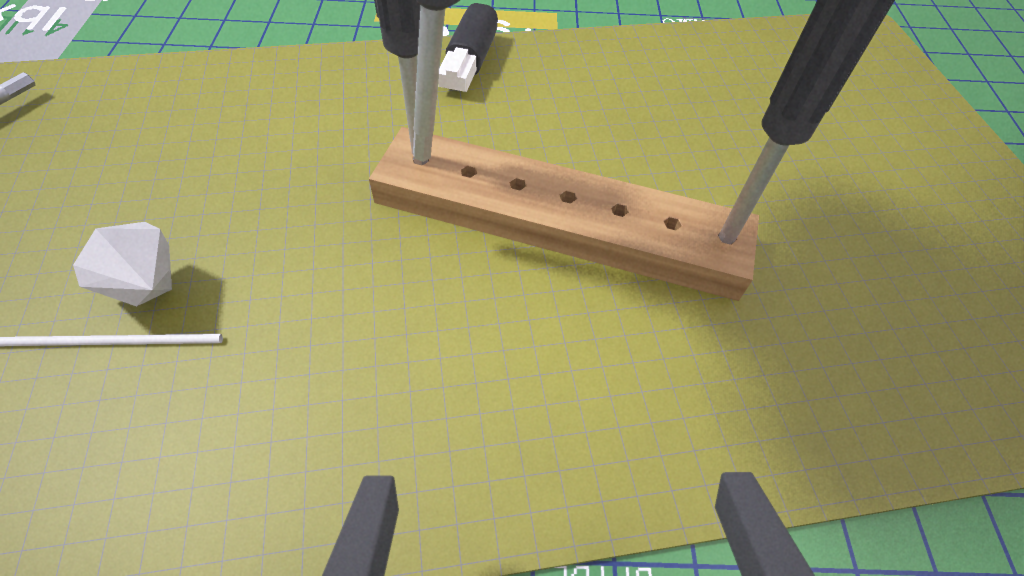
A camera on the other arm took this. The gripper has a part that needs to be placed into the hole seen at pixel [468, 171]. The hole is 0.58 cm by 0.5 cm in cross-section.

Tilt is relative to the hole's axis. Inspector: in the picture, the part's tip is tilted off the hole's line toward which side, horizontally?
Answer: Left
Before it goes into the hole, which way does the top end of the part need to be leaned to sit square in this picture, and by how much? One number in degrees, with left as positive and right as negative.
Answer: 8°
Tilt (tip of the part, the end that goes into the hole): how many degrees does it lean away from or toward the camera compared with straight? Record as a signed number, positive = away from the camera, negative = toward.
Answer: 3°
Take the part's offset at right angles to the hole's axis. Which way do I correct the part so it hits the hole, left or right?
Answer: right
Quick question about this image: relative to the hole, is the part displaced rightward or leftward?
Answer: It's displaced leftward.
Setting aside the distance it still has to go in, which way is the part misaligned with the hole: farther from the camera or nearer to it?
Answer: Nearer
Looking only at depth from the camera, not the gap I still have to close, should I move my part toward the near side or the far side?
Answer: Toward the far side.
